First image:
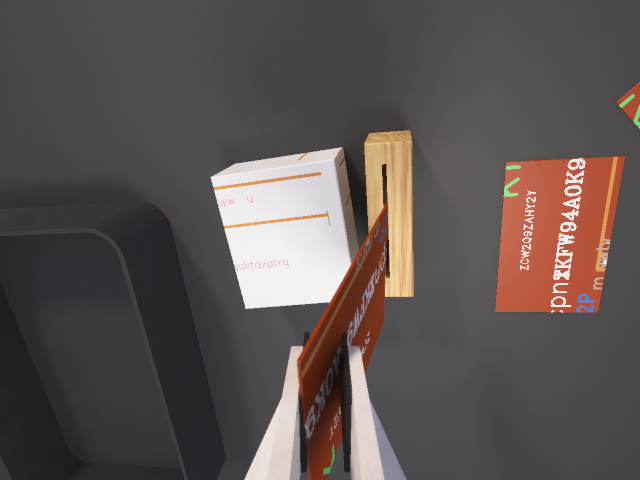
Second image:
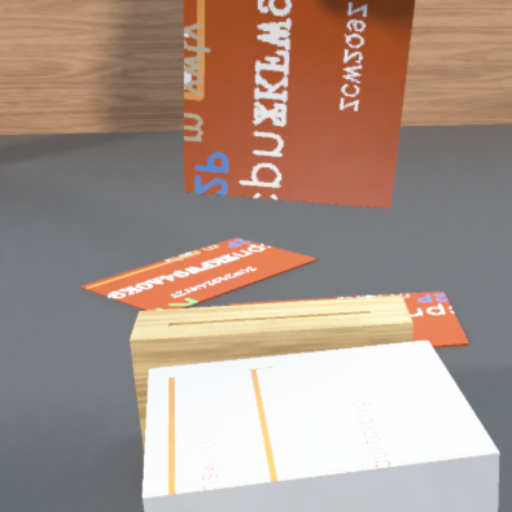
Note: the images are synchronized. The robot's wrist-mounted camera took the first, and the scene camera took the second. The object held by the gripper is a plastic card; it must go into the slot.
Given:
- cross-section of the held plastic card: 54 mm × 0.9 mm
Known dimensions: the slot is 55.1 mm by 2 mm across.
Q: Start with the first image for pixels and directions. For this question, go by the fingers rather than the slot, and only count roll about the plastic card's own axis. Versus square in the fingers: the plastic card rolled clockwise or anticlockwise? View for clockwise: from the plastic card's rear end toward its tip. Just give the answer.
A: Anticlockwise
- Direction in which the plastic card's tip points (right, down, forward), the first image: [0.33, -0.46, 0.82]
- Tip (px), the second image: [288, 200]
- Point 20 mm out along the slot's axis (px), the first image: [384, 238]
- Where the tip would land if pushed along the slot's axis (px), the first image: [386, 237]
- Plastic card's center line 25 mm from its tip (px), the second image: [293, 109]
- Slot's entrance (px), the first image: [386, 223]
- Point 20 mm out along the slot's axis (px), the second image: [265, 248]
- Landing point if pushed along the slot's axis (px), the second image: [295, 316]
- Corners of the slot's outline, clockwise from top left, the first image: [381, 165], [386, 165], [389, 277], [385, 277]
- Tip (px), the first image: [384, 266]
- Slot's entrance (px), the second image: [270, 318]
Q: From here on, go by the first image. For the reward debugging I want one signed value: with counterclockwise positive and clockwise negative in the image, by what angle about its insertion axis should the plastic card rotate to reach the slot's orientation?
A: 4.4°
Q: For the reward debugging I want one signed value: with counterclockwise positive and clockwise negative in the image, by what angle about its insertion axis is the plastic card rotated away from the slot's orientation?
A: -4.4°
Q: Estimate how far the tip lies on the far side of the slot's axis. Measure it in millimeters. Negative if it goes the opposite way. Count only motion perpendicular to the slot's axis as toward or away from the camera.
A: 6.8
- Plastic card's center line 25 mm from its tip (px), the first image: [369, 301]
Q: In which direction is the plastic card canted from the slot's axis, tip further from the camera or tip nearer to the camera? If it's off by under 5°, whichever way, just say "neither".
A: Nearer
